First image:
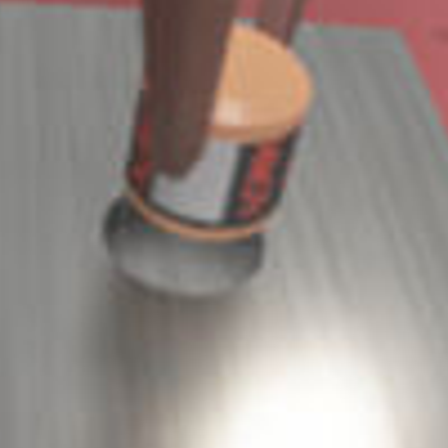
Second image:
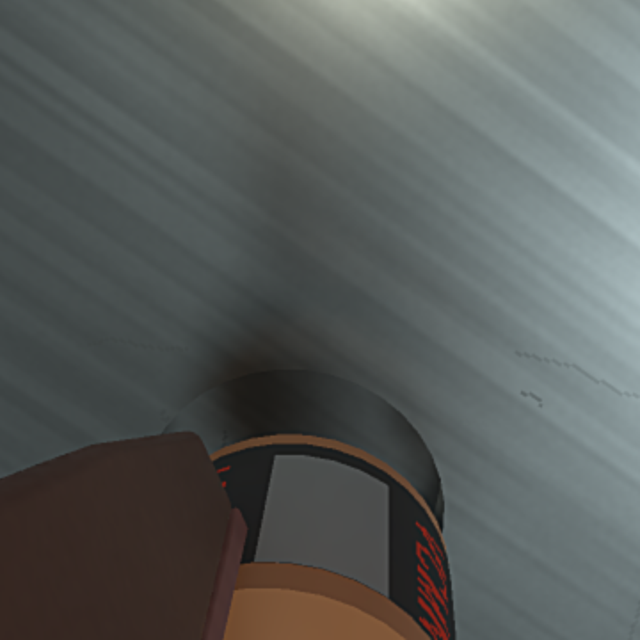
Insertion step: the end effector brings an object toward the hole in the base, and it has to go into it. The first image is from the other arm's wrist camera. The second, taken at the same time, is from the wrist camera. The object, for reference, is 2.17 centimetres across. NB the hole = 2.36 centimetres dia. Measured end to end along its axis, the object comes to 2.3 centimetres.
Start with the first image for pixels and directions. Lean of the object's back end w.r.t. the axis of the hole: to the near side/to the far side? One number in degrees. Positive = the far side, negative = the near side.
0

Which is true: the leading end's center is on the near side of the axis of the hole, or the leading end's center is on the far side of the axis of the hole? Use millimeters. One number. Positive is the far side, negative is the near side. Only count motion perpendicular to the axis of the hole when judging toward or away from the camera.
0

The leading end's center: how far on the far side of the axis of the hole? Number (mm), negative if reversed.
0
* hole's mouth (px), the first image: (184, 235)
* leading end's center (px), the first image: (200, 195)
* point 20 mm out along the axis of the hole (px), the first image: (209, 124)
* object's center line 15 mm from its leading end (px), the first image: (219, 109)
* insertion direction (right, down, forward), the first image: [-0.16, 0.71, 0.68]
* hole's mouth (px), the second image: (291, 512)
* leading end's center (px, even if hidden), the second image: (295, 563)
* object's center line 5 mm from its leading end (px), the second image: (289, 603)
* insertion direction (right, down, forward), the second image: [0.00, -0.25, 0.97]
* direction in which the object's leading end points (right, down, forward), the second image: [0.00, -0.25, 0.97]
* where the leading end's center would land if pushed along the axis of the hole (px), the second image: (302, 508)
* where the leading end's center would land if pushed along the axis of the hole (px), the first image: (190, 238)
